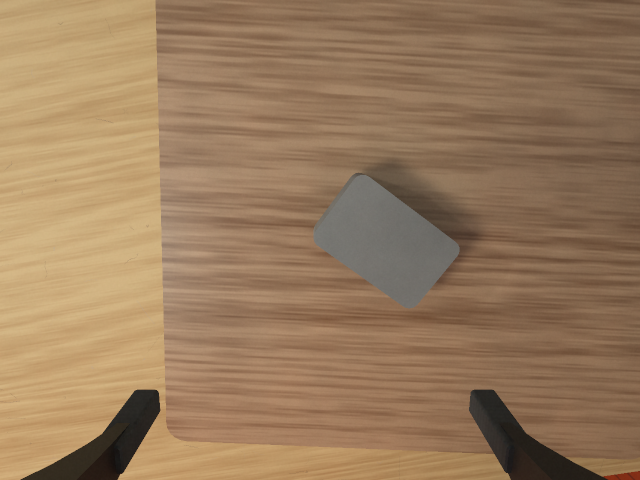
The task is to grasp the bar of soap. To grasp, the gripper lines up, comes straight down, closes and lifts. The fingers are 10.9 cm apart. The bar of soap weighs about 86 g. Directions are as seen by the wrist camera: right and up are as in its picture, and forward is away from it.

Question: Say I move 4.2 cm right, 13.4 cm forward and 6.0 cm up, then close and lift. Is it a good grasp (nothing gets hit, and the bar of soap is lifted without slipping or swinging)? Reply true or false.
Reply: true
